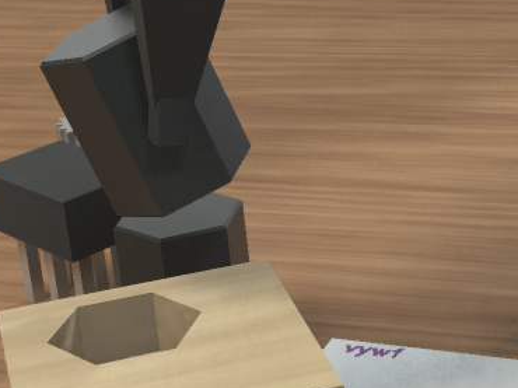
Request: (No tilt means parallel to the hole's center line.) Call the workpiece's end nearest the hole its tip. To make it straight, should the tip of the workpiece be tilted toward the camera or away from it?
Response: The tip should be tilted 2.8° away from the camera.

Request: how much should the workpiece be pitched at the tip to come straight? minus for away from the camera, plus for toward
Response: -2.8°

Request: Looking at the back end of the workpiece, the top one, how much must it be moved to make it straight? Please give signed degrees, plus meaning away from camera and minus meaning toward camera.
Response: -2.8°

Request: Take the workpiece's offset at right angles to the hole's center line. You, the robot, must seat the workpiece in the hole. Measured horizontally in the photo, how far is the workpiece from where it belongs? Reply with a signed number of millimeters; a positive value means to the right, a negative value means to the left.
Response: +16 mm

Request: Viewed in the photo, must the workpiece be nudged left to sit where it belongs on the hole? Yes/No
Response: Yes

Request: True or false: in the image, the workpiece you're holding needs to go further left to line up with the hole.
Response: True

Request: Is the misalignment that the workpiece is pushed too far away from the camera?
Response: Yes

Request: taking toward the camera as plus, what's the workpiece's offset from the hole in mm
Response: -17 mm

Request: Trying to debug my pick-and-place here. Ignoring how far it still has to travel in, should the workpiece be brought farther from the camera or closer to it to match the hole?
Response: Closer

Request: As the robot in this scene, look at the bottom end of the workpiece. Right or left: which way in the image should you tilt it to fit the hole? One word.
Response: left

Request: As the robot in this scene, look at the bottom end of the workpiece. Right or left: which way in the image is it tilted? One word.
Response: right
